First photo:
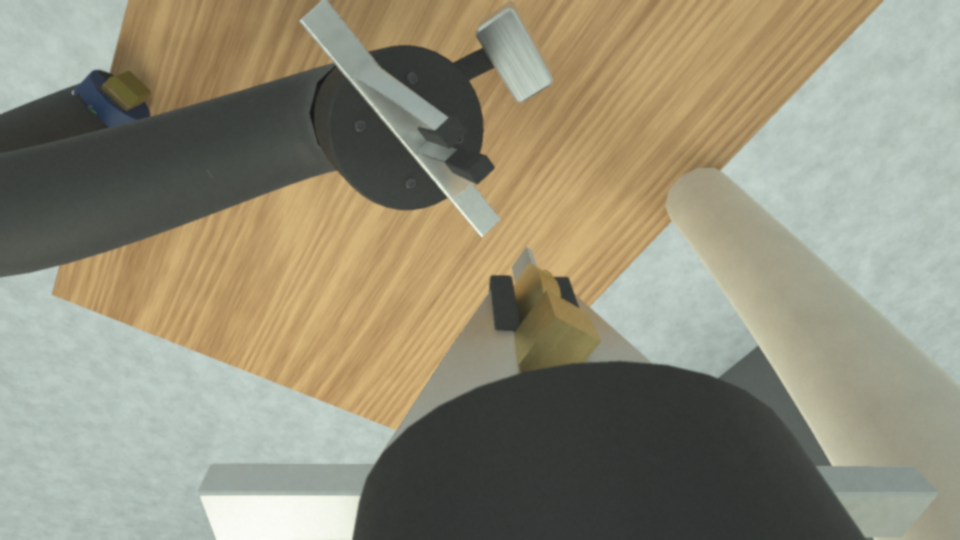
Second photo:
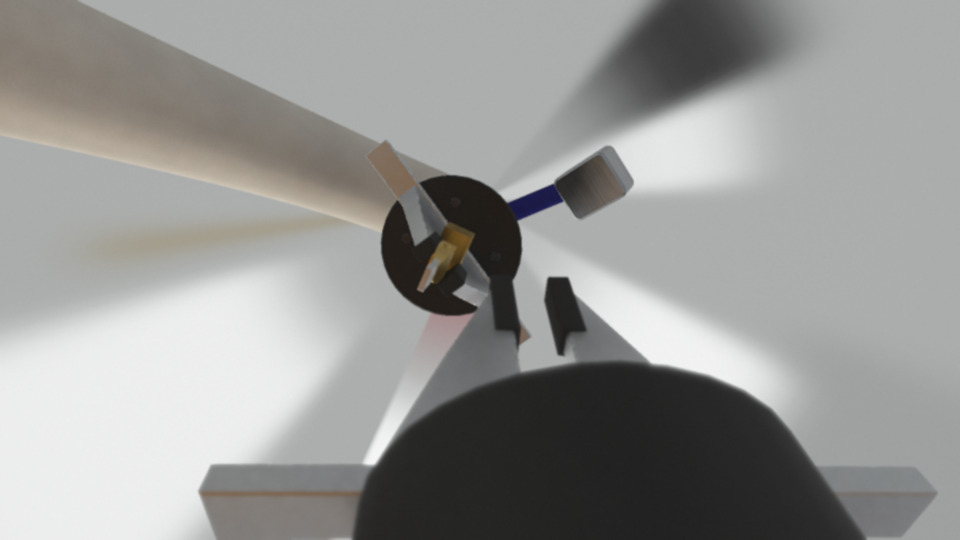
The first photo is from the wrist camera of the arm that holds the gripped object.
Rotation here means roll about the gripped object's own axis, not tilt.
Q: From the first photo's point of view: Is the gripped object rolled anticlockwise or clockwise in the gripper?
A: Clockwise

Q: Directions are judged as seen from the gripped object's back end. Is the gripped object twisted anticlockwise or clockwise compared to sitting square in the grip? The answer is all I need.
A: Clockwise

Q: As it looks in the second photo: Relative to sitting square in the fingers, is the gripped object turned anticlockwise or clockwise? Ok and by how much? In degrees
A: 29° anticlockwise

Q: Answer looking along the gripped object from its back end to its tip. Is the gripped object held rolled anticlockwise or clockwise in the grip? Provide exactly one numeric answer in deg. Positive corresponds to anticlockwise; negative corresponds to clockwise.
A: -29
